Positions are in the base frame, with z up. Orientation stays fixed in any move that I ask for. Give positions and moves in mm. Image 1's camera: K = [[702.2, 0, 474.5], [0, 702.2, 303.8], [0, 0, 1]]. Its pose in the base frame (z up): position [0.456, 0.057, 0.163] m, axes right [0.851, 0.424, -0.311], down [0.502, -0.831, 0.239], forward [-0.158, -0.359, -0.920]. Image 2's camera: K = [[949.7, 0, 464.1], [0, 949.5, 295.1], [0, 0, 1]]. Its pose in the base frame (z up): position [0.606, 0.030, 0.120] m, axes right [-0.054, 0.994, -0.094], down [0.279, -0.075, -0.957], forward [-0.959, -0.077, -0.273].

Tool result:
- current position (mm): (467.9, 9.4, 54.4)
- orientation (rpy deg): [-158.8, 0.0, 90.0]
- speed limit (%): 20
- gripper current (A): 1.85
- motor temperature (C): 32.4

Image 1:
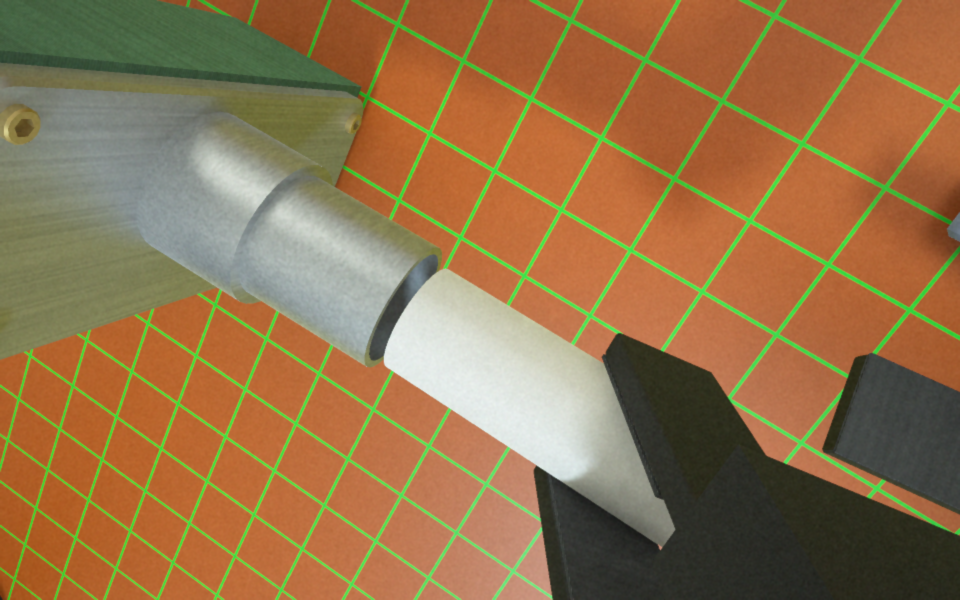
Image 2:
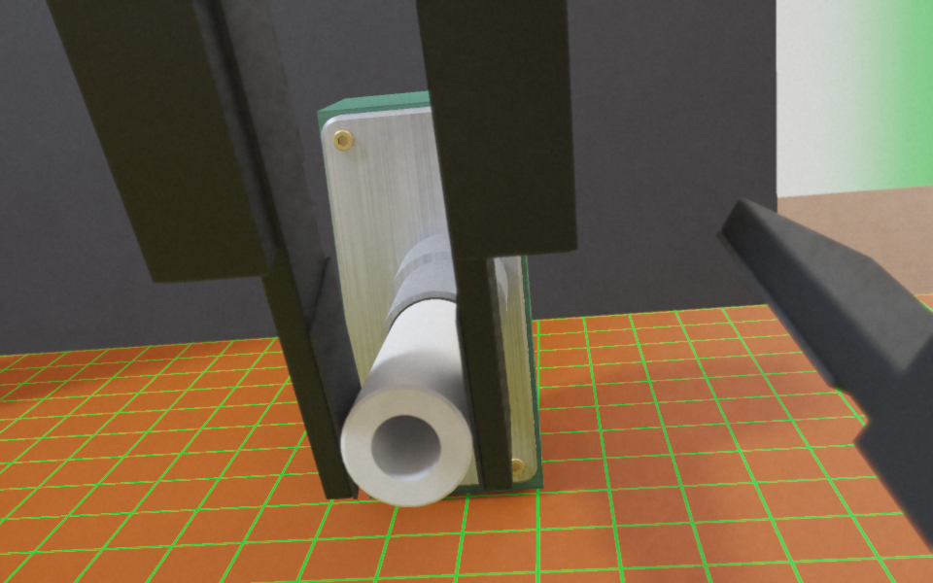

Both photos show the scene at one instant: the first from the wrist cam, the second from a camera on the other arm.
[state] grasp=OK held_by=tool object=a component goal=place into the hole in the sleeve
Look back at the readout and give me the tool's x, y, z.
(467.9, 9.4, 54.4)
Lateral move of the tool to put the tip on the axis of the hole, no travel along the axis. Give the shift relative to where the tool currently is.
(0.0, -0.1, -1.0)
